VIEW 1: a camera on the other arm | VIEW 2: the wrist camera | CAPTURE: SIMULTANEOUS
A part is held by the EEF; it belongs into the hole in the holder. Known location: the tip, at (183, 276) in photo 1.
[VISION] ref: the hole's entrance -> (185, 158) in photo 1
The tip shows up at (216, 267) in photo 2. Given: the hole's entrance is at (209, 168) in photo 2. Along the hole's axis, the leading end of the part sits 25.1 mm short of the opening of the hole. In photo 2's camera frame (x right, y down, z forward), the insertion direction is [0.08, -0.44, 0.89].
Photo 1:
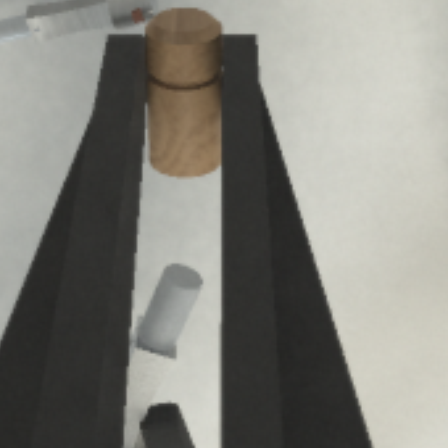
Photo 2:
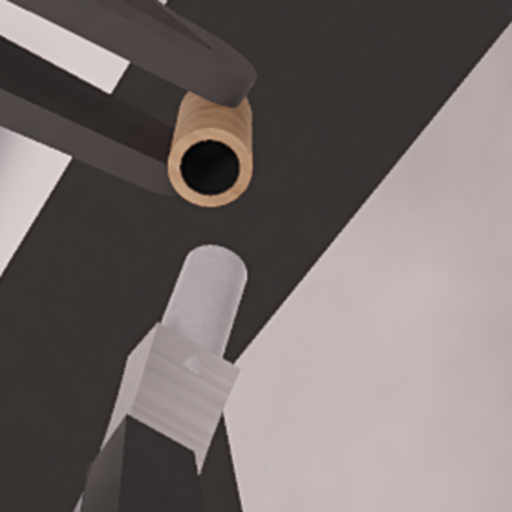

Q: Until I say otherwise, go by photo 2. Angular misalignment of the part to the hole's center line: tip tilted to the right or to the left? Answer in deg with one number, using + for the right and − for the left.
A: 11
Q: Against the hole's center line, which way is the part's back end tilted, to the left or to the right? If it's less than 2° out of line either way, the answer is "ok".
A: left
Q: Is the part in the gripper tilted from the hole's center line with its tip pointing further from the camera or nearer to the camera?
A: nearer
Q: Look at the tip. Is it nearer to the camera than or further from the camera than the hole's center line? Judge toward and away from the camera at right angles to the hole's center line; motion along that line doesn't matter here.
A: further
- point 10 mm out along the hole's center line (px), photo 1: (186, 210)
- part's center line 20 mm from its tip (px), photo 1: (146, 361)
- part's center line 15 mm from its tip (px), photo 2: (181, 369)
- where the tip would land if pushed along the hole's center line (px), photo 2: (222, 181)
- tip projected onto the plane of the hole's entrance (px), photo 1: (180, 150)
